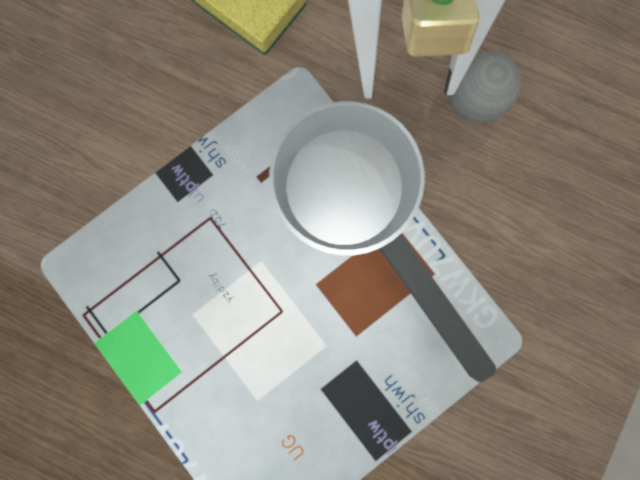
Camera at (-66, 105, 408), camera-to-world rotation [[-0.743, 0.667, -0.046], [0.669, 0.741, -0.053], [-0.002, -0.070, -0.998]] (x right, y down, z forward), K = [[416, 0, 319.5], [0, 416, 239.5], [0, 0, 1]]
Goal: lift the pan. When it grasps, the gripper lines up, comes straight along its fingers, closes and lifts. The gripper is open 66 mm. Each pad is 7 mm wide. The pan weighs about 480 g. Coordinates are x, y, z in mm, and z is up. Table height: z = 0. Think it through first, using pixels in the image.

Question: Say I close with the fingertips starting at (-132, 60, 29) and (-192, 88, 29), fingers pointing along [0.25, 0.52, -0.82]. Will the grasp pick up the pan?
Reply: Open fingertips: (340, 184) and (409, 164)
Their height above the table: 29 mm
Way in: a finger hits the pan at (409, 141).
Answer: No.
